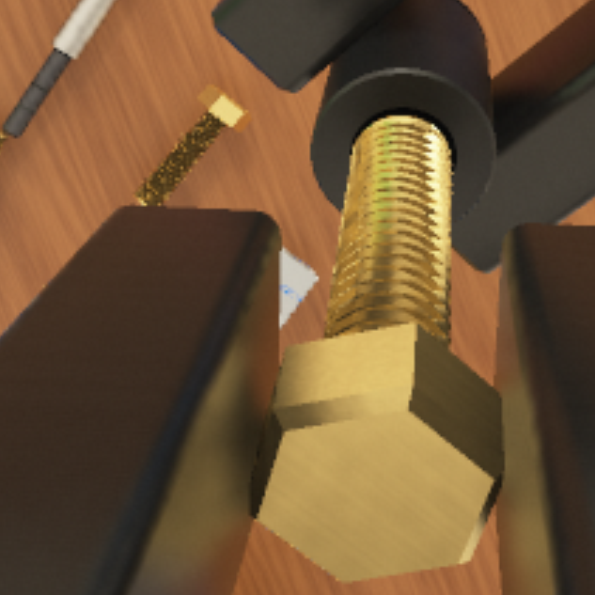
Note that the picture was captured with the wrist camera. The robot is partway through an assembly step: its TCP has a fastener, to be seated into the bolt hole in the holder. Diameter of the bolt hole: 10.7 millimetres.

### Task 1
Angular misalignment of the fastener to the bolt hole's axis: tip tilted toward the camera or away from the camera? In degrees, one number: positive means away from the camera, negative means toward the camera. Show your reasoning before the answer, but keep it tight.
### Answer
If it were straight, the fastener would be seen about 27° from end-on
It's seen about 31° from end-on
Its tail end leans 31 - 27 = 4° away from the camera, so its tip points toward the camera
So: -4
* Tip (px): [402, 156]
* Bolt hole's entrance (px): [403, 156]
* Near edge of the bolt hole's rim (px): [407, 107]
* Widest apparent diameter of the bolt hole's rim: 107 px
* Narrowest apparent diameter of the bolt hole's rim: 96 px
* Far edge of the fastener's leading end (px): [398, 197]
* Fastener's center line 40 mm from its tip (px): [376, 469]
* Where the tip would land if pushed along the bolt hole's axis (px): [402, 154]
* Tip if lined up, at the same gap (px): [403, 158]
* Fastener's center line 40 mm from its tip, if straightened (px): [377, 435]
